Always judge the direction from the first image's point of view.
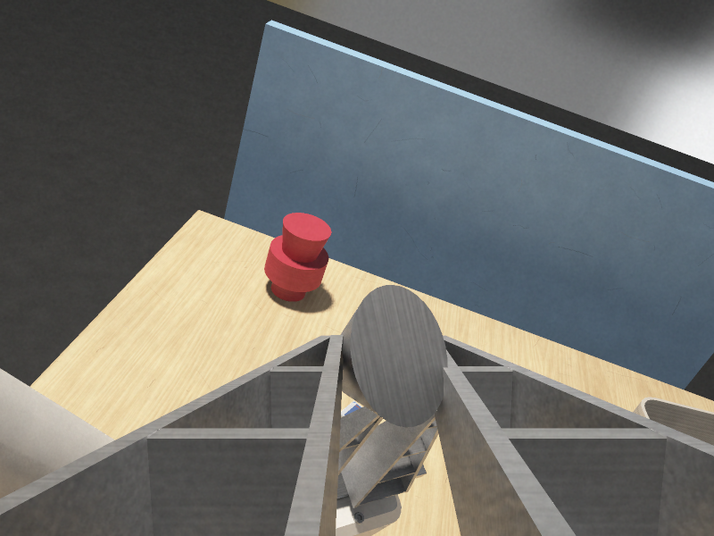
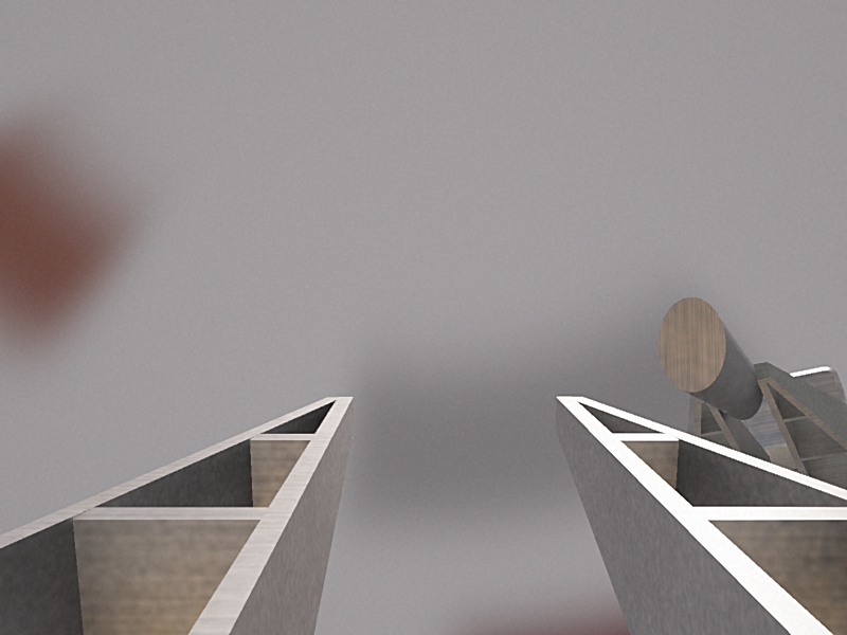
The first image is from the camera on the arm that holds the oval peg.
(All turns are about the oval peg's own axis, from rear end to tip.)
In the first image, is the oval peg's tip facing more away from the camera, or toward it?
away
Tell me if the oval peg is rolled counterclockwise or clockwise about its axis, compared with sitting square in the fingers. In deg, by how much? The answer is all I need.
counterclockwise, 11 deg
